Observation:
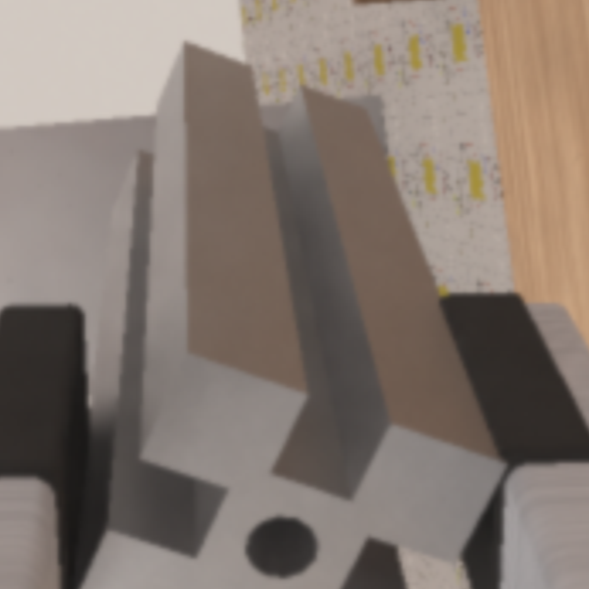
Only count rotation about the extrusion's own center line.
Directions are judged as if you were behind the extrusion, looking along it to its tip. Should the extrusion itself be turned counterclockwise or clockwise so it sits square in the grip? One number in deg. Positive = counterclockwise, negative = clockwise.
23

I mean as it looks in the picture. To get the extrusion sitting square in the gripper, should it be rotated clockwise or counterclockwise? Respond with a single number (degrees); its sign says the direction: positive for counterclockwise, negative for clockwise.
23

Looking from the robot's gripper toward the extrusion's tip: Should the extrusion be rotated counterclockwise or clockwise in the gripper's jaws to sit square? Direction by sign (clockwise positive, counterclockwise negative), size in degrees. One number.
-23
